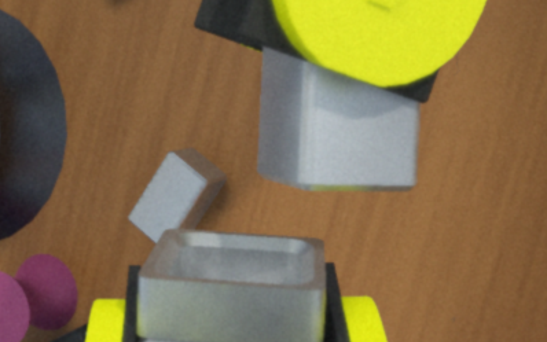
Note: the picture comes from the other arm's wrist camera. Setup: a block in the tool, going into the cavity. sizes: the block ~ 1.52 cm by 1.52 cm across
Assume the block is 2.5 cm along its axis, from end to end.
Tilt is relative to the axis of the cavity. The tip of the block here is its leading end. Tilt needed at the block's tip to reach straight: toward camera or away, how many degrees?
Away, 7°
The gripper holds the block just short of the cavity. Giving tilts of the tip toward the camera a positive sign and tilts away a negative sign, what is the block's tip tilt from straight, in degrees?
+7°
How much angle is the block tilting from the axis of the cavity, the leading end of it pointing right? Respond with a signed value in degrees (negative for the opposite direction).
0
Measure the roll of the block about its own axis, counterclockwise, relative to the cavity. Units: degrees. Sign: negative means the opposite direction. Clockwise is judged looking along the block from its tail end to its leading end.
25
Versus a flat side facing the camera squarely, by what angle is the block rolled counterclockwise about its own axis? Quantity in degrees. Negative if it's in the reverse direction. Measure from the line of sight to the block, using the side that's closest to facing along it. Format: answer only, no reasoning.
27
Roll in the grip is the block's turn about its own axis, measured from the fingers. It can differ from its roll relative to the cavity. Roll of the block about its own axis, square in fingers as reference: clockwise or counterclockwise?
Counterclockwise
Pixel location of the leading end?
(333, 184)
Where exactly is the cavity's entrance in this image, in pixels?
(237, 256)
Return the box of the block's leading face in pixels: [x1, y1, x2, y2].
[261, 177, 412, 191]
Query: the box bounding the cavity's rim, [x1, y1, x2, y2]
[163, 234, 303, 281]
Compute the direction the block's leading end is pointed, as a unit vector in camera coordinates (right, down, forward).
[-0.05, 1.00, 0.03]
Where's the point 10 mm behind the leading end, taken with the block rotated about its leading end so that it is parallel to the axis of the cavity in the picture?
(338, 103)
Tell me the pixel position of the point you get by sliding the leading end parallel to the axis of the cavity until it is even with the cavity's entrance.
(329, 261)
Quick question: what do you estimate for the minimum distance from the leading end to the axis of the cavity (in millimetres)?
11.3
